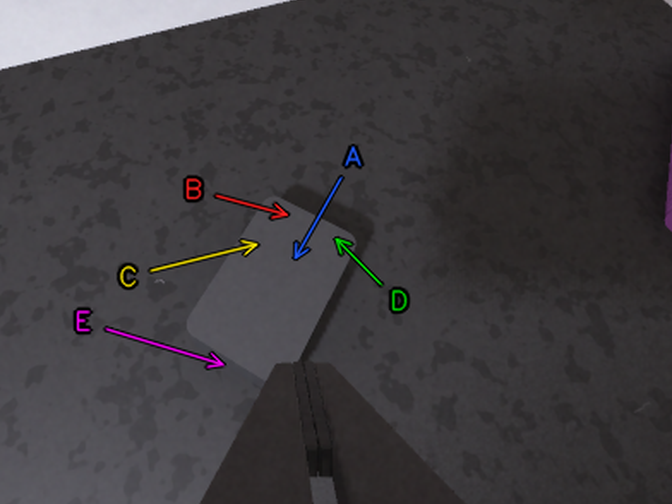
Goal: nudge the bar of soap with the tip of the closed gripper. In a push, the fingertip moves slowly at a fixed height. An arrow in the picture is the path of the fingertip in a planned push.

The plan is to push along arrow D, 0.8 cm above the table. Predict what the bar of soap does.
It slides, and turns counterclockwise by about 20° (seen from above).
